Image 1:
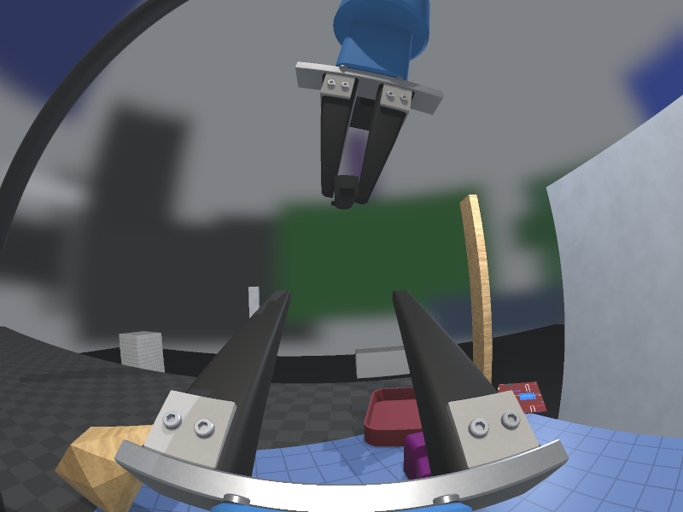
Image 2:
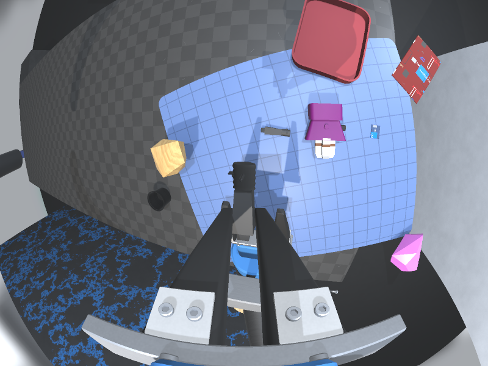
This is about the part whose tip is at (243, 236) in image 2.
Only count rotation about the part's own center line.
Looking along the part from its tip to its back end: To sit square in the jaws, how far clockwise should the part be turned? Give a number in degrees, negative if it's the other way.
11

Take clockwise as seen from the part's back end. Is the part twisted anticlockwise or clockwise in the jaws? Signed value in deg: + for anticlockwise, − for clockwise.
-11

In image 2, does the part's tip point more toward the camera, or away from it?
Away

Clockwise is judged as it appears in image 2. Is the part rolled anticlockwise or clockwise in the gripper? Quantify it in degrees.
Clockwise, 11 degrees

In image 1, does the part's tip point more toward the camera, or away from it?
Toward
